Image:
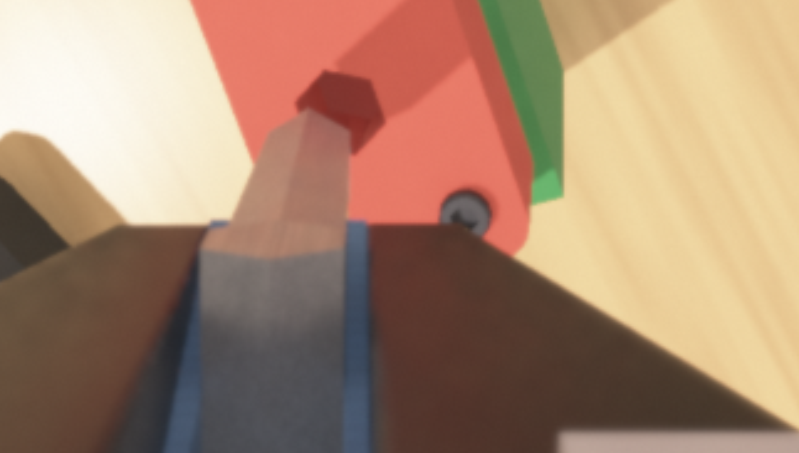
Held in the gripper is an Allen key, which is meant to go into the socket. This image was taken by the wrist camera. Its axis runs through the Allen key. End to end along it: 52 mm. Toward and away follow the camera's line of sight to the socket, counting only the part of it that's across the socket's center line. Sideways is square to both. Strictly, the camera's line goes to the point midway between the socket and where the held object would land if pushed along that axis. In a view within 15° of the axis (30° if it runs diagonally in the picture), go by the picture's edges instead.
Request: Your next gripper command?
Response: Swing the Allen key's back end 3 degrees left and 14 degrees away from the camera, pivoting on its tip. Turn it 19 degrees counterclockwise, as seen from its back end. Move the Allen key 0.9 mm right and 1.5 mm towards the camera. Then guide it straight in.
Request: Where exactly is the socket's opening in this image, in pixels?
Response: [340, 112]
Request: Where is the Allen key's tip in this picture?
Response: [309, 154]
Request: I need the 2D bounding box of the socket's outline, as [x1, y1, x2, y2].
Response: [295, 70, 384, 154]
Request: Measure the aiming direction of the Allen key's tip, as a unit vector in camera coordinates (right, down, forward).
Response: [0.00, -0.04, 1.00]
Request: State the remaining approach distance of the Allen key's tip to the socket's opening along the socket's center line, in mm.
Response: 8.1 mm
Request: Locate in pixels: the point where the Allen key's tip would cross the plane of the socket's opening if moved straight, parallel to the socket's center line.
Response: [325, 122]
